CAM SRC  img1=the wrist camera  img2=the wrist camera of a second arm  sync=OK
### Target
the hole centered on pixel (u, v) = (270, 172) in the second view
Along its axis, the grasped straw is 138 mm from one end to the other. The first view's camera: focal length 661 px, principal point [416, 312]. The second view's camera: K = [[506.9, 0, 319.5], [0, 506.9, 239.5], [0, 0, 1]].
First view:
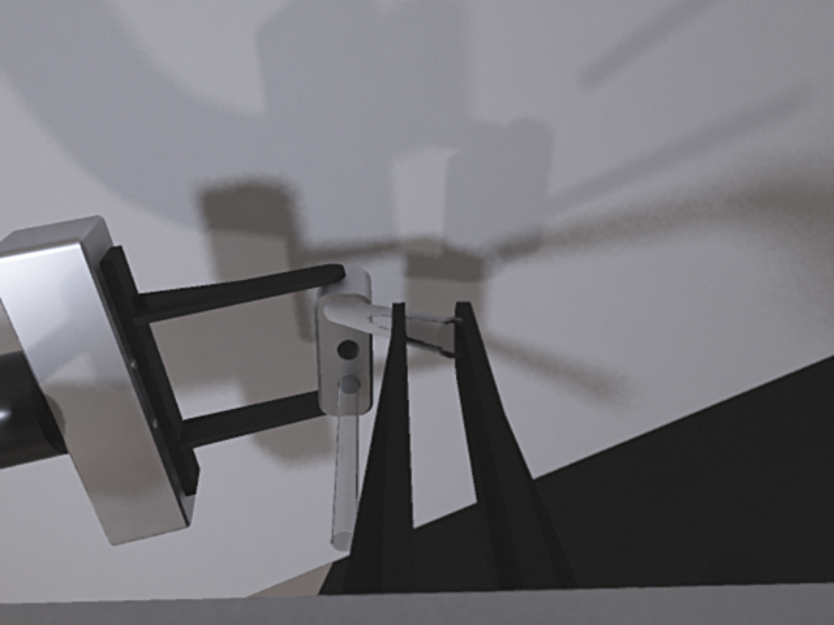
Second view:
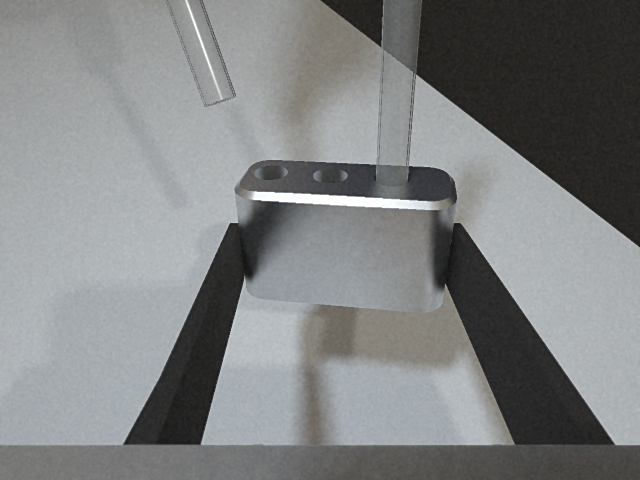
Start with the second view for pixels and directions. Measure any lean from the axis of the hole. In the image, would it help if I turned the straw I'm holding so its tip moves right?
No

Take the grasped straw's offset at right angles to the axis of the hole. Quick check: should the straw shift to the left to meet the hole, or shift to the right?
It should shift to the right.

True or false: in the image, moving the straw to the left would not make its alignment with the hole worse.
False

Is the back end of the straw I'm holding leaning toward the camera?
No.
